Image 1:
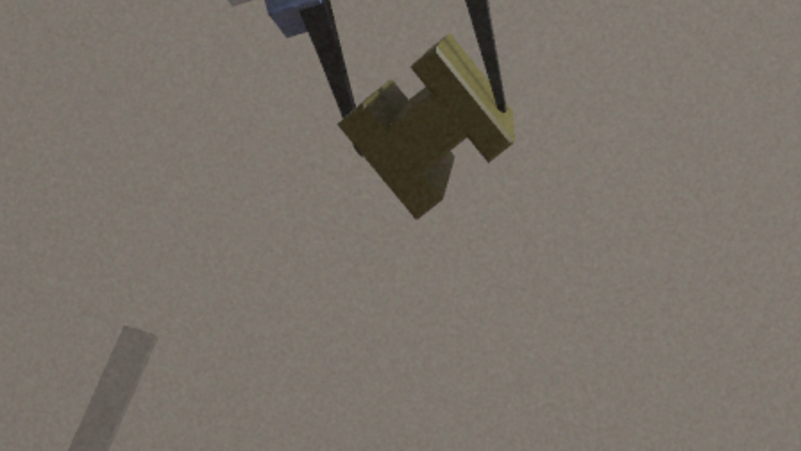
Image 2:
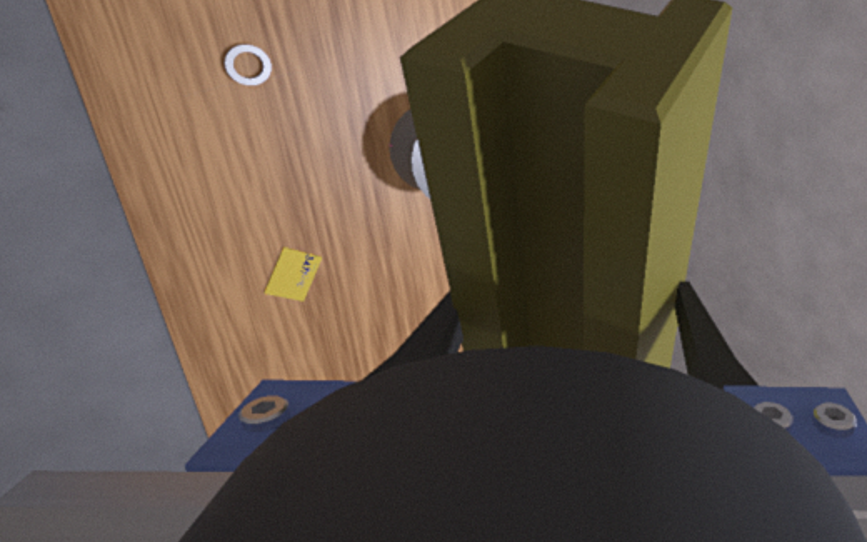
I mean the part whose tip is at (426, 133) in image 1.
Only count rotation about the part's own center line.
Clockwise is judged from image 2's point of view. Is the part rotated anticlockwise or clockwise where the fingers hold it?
Clockwise
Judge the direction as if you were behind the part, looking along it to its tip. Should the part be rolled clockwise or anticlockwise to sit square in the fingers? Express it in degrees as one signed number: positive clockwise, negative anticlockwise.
-21
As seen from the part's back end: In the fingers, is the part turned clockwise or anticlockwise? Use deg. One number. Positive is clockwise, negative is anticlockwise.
21
